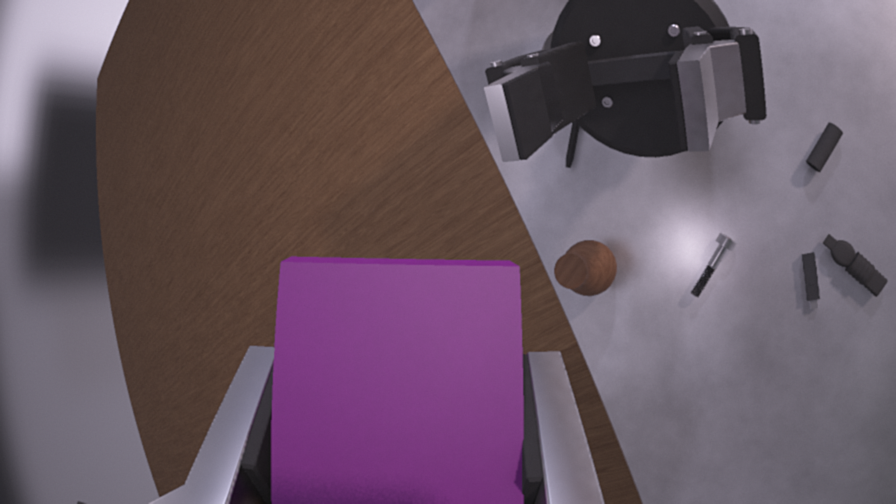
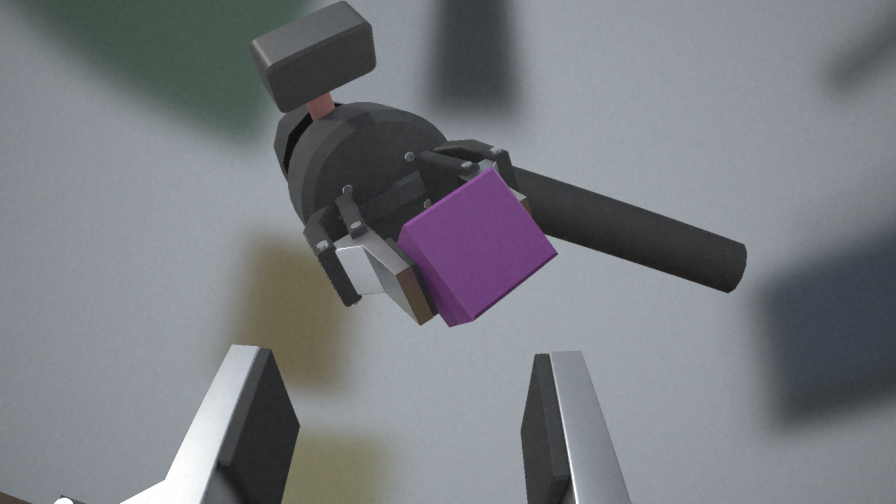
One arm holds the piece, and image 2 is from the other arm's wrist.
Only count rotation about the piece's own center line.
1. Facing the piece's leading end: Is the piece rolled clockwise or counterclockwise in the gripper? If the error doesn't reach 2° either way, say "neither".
Counterclockwise
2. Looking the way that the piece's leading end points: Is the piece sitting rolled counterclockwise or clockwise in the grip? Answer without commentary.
Clockwise
